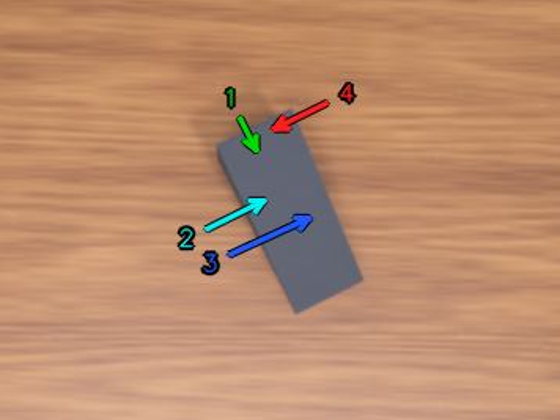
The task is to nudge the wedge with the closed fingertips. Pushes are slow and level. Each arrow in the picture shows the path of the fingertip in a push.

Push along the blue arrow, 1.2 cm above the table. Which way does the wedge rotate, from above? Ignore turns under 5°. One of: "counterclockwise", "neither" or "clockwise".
counterclockwise
